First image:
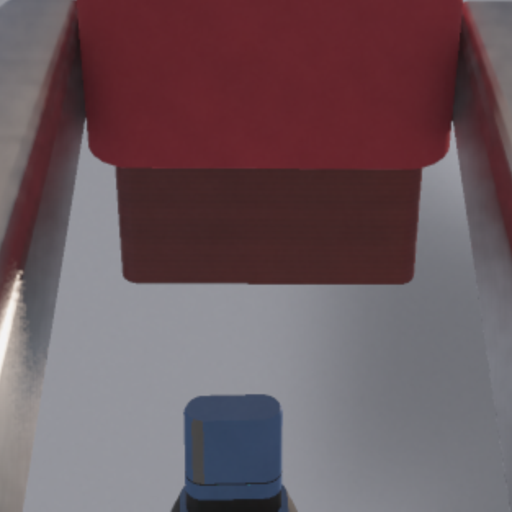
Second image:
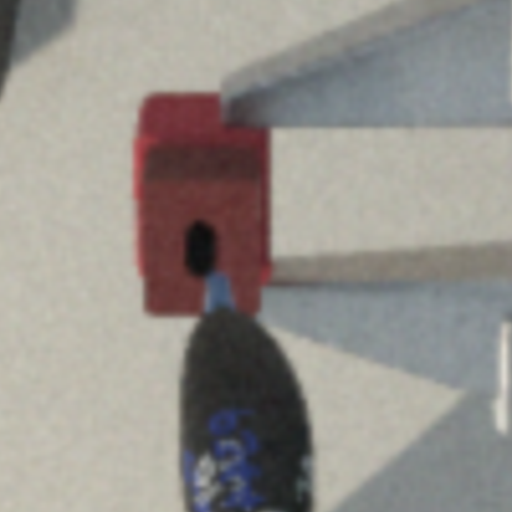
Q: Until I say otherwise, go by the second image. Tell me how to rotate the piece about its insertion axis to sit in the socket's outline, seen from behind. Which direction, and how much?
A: Counterclockwise, 3 degrees
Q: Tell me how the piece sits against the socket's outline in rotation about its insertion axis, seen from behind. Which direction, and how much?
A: Clockwise, 3 degrees
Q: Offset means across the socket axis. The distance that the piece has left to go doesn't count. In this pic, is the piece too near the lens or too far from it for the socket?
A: Too near
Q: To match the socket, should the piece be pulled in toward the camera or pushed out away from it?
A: Pushed out
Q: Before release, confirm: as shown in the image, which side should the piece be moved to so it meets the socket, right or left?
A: Left
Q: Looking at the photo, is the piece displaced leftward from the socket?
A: No
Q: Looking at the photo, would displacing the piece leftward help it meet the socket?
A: Yes
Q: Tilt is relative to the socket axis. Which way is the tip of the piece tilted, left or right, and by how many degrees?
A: Left, 6 degrees
